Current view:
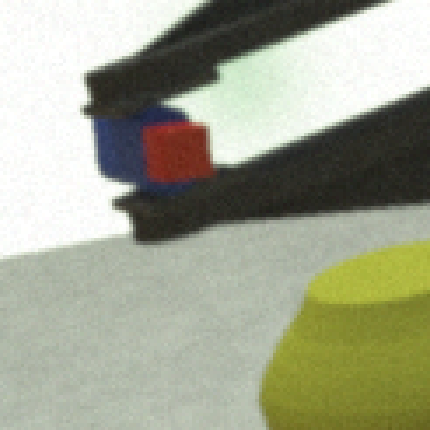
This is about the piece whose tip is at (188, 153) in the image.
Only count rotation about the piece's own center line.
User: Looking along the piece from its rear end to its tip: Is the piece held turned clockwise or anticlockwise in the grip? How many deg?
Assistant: anticlockwise, 12 deg

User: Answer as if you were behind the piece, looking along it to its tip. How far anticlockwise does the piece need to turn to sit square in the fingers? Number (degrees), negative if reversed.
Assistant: -12

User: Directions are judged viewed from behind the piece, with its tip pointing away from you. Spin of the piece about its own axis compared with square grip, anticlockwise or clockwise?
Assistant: anticlockwise

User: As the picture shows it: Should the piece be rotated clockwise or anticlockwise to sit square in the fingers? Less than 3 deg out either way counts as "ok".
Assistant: anticlockwise
